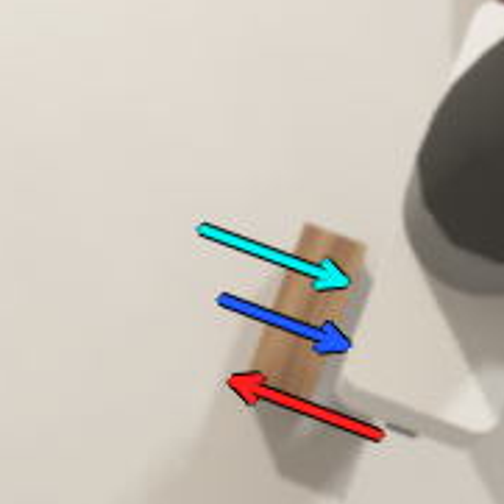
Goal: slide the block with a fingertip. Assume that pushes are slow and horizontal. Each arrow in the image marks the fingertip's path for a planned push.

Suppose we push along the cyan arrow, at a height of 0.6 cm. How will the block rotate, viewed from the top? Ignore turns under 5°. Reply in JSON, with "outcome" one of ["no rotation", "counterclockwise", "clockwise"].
{"outcome": "clockwise"}
